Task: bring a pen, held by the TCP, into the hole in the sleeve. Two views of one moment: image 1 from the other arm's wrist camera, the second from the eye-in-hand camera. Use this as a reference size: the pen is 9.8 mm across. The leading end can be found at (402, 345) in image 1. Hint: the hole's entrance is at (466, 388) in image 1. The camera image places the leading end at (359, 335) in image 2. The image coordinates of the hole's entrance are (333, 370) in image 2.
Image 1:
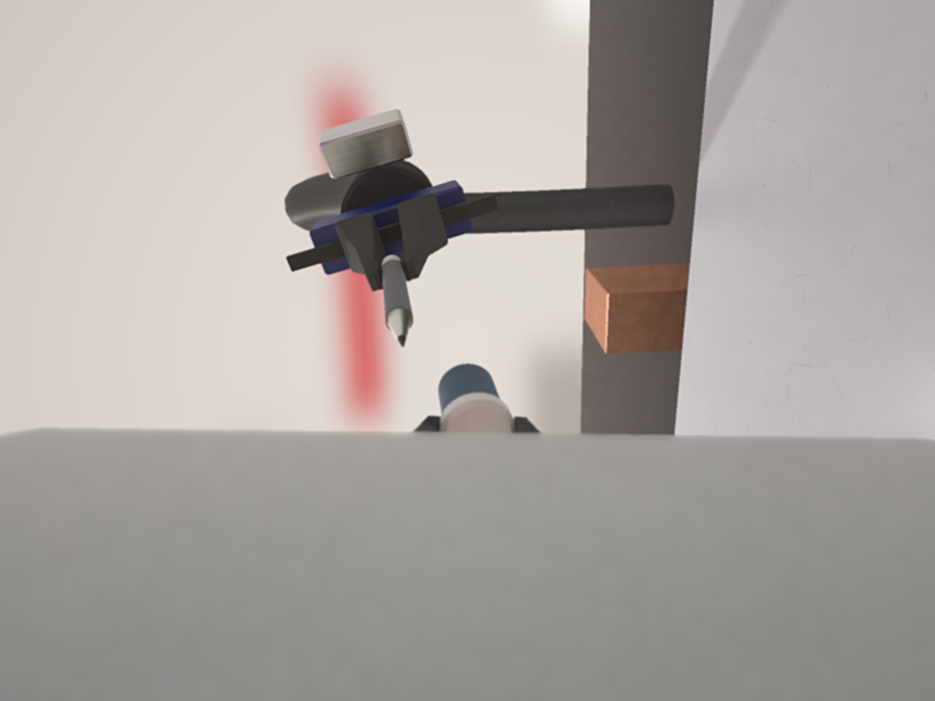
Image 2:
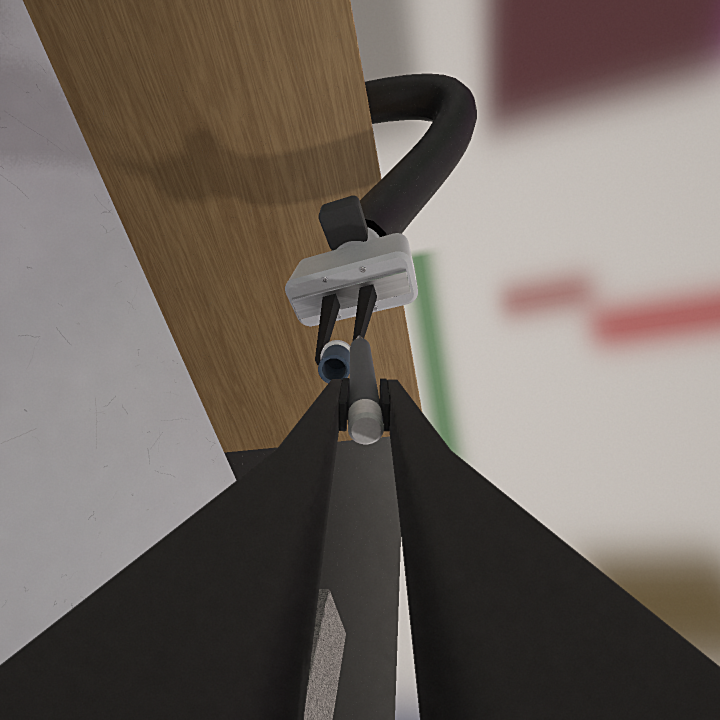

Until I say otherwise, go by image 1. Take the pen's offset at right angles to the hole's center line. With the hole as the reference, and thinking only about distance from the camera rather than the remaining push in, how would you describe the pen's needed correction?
Further from the camera
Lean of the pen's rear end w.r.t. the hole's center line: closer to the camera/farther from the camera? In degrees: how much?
0°
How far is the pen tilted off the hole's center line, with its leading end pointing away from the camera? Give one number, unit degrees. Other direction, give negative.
0
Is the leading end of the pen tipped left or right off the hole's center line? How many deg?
right, 2°
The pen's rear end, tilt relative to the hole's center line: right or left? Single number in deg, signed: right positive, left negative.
-2
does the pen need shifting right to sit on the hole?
yes
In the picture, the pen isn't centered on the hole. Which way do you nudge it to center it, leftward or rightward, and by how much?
Rightward, 17 mm
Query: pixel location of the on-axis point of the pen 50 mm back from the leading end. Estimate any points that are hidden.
(396, 296)
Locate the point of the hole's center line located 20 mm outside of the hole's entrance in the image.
(459, 362)
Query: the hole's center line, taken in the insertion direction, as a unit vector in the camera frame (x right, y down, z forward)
[0.12, 0.40, -0.91]
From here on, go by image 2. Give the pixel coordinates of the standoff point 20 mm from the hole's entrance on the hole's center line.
(330, 383)
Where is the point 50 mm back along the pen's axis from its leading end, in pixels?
(361, 366)
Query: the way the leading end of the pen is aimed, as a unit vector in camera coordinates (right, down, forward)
[-0.04, -0.29, 0.96]
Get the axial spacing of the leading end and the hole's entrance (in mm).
0 mm
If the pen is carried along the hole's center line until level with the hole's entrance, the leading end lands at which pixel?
(359, 335)
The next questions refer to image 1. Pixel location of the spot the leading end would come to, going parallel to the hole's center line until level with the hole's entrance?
(402, 346)
